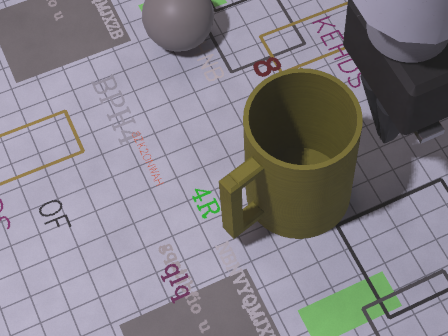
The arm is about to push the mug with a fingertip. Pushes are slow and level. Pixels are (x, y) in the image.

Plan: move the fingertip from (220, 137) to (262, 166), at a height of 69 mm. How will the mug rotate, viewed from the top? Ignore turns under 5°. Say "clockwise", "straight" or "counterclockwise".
counterclockwise
